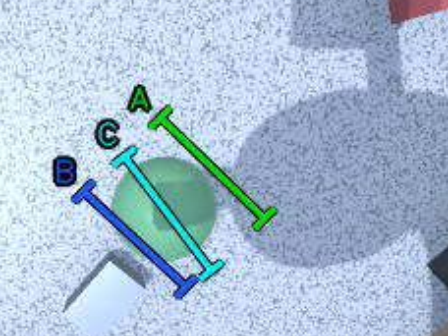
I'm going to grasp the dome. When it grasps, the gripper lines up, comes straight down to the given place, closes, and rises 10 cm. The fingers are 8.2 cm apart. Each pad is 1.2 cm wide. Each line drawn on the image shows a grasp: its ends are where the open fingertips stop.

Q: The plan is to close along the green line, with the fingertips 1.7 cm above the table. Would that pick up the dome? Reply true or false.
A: false
